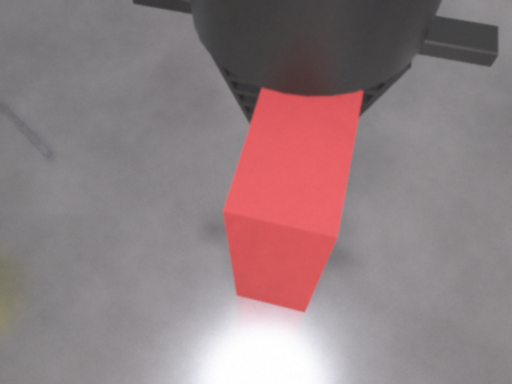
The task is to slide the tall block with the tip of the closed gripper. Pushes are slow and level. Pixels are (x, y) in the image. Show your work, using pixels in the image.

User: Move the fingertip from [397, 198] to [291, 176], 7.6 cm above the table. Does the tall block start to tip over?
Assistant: Center of mass: [288, 211]
The push is 7.6 cm up, and the edge of the base is 1.7 cm past the center of mass.
Tipping takes table friction over about 0.2, and most tables have more.
Answer: Yes
